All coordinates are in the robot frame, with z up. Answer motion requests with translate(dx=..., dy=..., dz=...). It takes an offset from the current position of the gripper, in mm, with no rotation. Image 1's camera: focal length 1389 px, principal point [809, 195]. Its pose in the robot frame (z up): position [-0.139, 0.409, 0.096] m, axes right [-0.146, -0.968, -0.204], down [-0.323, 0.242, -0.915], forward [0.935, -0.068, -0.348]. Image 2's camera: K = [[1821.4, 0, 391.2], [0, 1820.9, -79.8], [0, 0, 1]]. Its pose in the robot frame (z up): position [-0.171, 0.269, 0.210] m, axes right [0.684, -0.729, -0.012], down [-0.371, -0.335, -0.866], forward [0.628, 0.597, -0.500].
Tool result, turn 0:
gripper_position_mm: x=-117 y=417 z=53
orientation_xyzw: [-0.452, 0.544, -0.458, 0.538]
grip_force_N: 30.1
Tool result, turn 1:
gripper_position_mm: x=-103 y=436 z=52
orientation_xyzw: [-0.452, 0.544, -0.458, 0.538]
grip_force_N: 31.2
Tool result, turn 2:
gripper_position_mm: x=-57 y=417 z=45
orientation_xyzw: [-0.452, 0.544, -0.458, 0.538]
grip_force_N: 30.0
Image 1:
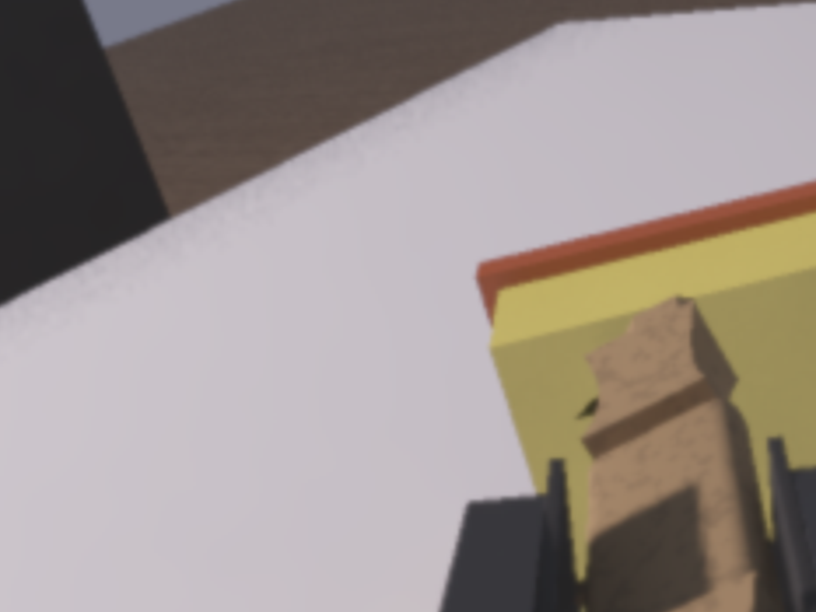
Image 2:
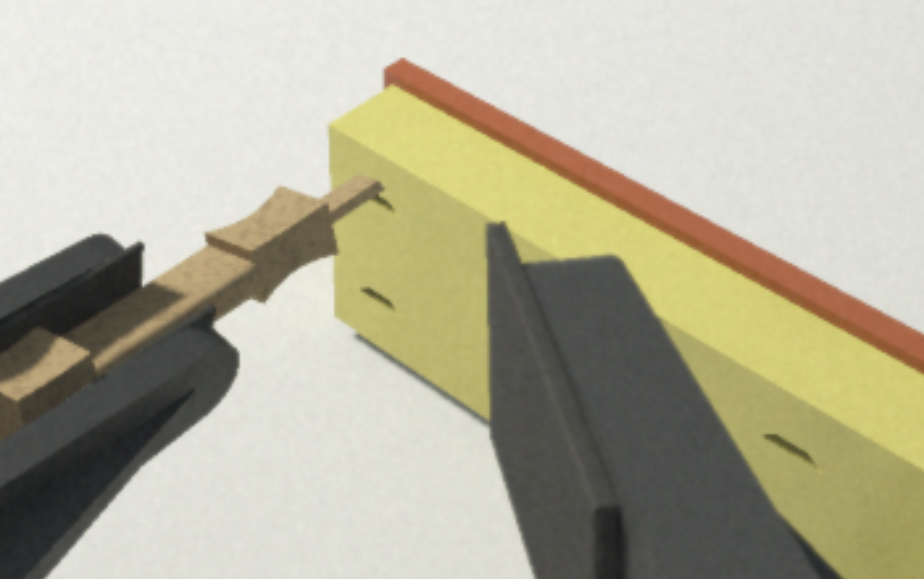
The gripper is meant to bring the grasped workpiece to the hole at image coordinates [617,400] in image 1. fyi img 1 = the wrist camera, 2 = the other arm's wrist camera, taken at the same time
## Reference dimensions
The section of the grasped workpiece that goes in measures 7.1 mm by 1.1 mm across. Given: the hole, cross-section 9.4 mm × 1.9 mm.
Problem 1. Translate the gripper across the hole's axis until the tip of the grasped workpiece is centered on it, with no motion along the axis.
translate(dx=0, dy=7, dz=-12)

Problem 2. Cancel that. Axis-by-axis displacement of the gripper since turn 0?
x=60 y=0 z=-8
